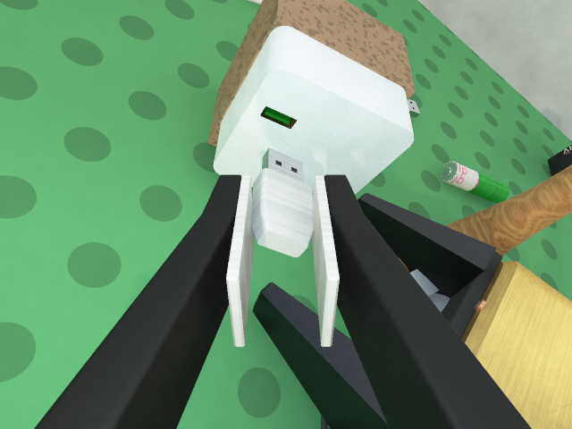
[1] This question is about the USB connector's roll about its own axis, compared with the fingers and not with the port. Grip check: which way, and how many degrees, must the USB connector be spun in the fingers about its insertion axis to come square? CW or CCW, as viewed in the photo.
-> CCW 29°

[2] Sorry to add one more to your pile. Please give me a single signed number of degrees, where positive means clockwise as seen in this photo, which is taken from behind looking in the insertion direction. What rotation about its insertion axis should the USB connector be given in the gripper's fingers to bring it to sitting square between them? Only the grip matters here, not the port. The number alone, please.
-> -29

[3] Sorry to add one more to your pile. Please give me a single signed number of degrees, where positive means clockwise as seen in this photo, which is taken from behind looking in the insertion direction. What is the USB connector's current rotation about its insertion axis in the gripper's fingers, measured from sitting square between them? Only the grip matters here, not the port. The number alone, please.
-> 29

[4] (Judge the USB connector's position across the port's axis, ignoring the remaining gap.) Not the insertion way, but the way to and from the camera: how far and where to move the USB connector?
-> 4.9 mm farther from the camera

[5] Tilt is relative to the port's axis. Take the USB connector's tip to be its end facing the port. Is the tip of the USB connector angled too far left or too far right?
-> Too far left

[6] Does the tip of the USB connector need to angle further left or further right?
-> Further right

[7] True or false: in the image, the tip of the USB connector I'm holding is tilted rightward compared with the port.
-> False

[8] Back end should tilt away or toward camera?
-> away

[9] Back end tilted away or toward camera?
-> toward

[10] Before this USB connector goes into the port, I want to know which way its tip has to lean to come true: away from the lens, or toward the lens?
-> Toward the lens

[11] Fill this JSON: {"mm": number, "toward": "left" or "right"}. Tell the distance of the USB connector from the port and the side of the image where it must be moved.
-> {"mm": 2.2, "toward": "left"}

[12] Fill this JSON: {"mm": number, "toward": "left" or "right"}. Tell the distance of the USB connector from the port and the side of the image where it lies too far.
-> {"mm": 2.2, "toward": "right"}
